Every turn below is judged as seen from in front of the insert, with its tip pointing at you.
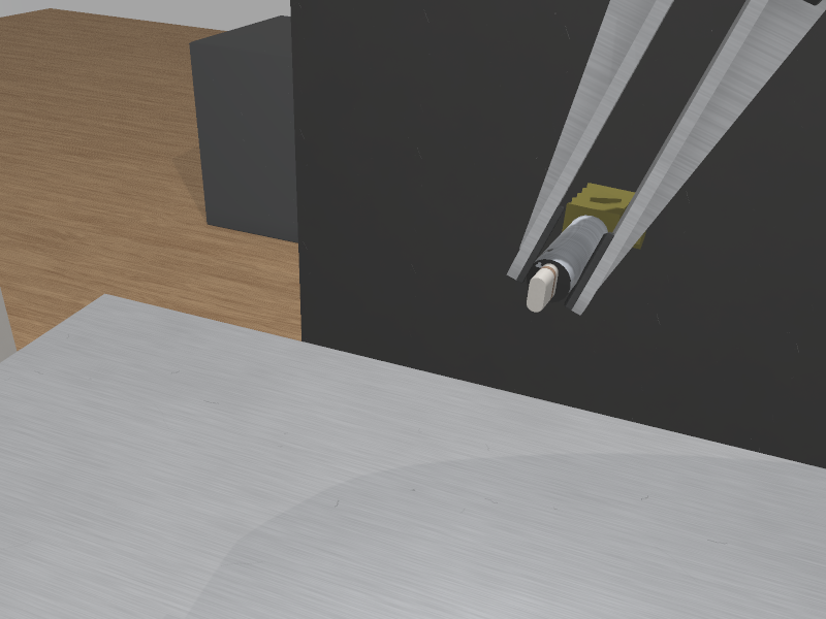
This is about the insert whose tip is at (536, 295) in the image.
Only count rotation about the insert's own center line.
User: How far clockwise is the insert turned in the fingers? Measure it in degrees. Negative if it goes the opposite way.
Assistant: -19
